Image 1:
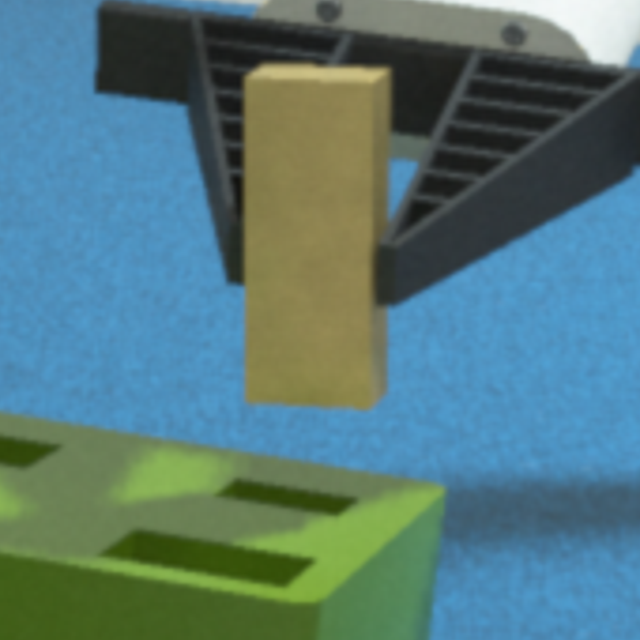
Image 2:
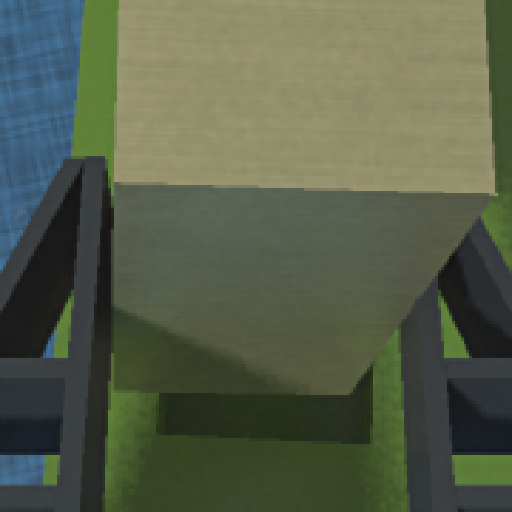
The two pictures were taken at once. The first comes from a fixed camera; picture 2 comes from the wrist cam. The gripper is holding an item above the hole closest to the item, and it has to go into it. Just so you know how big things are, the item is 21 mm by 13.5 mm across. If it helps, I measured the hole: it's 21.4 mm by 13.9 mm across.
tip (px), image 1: (316, 397)
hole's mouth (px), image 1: (286, 497)
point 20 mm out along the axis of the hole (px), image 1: (299, 377)
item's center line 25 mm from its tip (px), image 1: (317, 245)
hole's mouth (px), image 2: (266, 370)
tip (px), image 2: (231, 319)
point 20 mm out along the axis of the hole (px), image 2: (268, 326)
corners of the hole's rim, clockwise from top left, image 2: (165, 298), (374, 308), (371, 444), (156, 434)
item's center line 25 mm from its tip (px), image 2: (257, 232)
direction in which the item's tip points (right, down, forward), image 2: [-0.09, 0.32, 0.94]
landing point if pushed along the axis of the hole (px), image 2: (233, 358)
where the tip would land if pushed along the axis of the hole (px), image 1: (305, 502)
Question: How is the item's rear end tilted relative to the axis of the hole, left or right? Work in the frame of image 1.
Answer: left
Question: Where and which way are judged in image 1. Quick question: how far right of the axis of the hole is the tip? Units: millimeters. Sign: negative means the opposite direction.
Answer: 3.0
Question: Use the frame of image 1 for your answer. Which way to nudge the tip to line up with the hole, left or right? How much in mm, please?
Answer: left, 3.0 mm
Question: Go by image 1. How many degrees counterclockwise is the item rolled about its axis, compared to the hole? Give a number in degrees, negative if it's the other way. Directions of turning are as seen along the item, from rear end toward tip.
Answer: 3
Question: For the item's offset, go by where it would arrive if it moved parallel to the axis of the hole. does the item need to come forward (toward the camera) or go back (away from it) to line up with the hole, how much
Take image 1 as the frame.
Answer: back, 1.9 mm
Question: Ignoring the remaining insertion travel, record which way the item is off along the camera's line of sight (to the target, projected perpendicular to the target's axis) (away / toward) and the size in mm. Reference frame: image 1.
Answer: Toward, 1.9 mm
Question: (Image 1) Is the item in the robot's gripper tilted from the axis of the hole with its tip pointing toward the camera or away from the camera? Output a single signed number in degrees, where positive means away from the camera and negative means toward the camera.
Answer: 1
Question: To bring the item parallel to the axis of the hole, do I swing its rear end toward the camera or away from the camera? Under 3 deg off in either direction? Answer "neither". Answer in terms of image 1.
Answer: neither
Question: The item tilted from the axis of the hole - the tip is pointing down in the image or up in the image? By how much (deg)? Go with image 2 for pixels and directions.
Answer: down, 2 deg
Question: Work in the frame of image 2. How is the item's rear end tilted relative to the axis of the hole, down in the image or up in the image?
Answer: up
